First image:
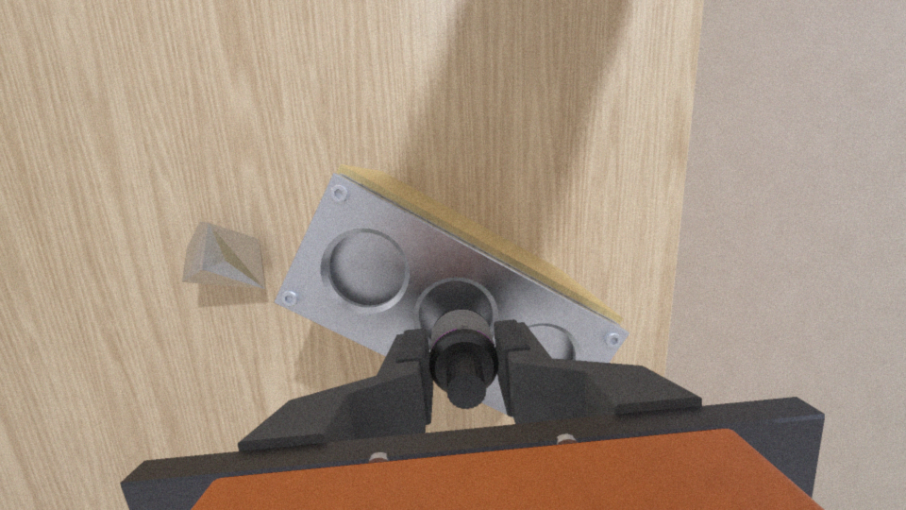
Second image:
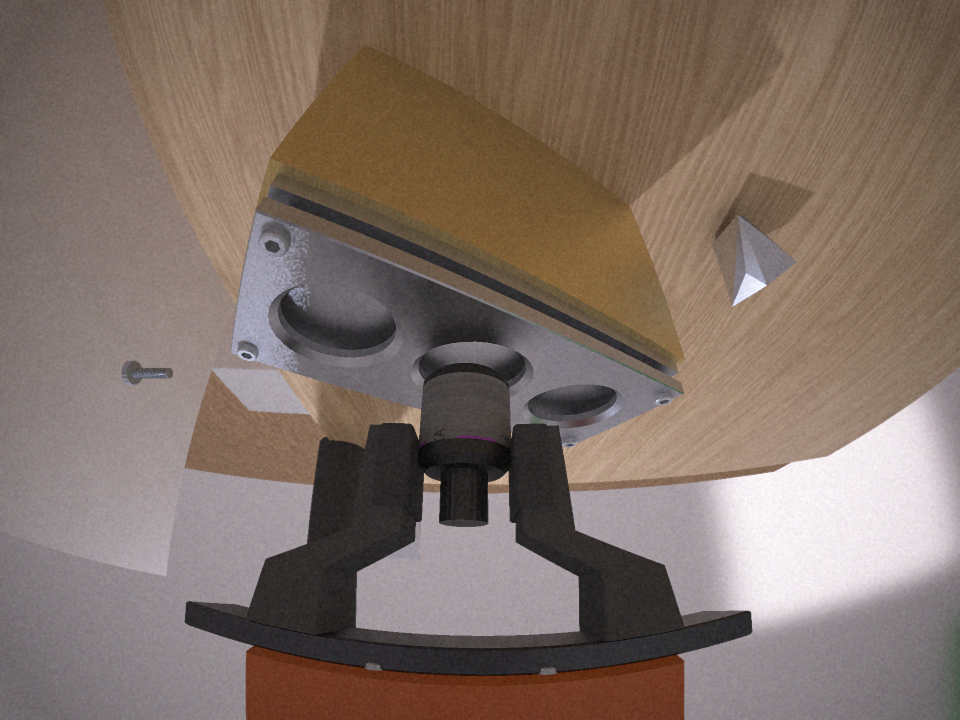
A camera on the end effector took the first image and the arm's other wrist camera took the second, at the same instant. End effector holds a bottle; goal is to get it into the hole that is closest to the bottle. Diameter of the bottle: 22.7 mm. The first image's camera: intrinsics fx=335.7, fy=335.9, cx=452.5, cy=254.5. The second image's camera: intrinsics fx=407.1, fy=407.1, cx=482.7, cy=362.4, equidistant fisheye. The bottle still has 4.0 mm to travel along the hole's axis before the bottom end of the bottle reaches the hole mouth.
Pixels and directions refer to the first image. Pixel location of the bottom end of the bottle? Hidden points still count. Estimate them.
(460, 333)
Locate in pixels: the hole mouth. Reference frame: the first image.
(455, 318)
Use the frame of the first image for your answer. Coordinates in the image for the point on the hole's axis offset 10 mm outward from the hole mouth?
(456, 329)
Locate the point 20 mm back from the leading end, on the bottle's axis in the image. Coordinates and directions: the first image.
(463, 359)
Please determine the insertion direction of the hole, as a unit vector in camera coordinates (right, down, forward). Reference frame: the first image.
[-0.01, -0.21, 0.98]
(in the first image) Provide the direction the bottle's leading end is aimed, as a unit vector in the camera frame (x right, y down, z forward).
[-0.02, -0.21, 0.98]
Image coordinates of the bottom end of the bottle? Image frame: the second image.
(466, 381)
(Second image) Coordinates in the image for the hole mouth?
(472, 376)
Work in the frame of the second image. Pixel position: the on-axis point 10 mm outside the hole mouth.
(472, 408)
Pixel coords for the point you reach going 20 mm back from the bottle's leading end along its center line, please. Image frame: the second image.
(464, 452)
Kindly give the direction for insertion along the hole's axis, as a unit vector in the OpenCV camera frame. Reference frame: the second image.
[-0.01, -0.85, 0.52]
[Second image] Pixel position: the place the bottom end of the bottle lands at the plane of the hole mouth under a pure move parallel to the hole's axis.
(466, 368)
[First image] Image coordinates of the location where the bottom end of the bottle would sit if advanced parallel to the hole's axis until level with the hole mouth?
(460, 329)
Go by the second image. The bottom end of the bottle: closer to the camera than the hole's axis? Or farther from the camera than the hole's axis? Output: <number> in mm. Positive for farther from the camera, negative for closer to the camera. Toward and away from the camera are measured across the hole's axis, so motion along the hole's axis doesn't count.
-5
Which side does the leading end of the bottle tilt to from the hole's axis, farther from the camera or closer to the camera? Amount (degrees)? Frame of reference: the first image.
0°
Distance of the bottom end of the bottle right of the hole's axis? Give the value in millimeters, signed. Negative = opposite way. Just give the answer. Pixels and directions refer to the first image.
2
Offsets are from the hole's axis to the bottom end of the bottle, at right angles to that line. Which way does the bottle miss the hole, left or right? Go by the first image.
right
